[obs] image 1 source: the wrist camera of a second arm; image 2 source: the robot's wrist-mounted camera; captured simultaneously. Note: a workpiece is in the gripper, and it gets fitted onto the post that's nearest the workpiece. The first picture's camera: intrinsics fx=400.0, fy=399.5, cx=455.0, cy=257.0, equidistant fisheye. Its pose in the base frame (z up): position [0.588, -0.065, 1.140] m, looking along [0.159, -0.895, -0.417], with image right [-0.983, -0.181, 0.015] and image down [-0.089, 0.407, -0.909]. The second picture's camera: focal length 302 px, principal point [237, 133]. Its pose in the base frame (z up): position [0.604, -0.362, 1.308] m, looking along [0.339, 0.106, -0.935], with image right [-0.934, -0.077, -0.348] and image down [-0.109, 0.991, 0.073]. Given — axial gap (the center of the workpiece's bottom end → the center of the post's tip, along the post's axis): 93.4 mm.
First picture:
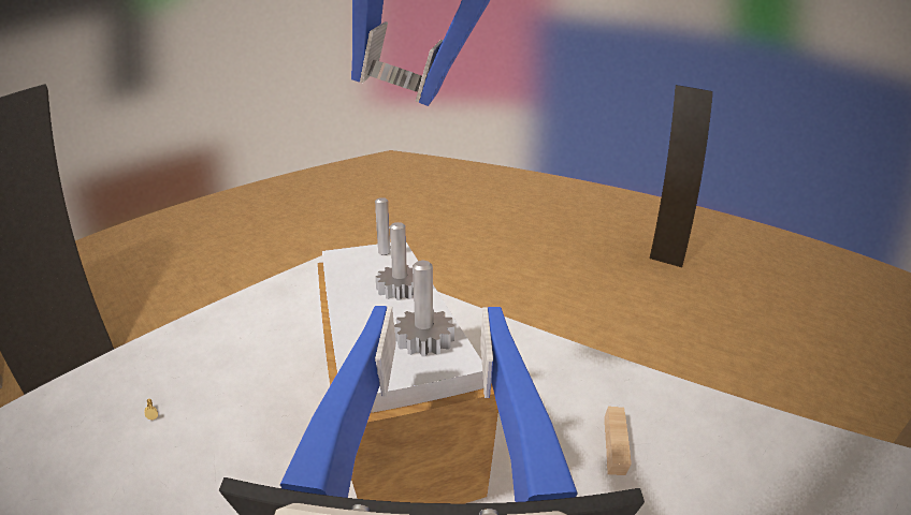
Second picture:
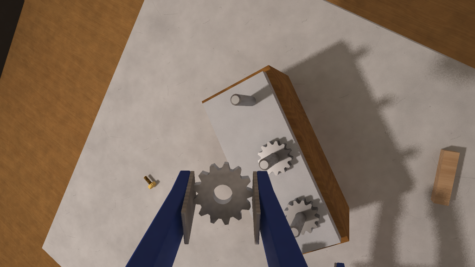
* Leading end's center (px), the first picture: [394, 83]
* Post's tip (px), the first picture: [397, 224]
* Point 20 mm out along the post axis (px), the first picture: [396, 195]
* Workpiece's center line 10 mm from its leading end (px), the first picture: [399, 69]
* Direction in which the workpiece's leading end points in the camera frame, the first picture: [-0.37, 0.86, 0.37]
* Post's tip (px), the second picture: [264, 164]
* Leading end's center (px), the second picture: [223, 190]
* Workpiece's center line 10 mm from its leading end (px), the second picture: [222, 194]
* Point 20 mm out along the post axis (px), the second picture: [257, 168]
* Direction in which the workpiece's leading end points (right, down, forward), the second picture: [0.00, -0.02, 1.00]
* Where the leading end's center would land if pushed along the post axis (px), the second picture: [264, 164]
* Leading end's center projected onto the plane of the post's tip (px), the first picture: [397, 224]

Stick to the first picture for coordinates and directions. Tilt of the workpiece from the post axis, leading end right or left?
Left

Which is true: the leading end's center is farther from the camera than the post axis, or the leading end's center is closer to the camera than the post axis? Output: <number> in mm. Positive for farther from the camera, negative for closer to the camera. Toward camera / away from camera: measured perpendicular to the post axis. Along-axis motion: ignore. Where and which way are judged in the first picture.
+0.1
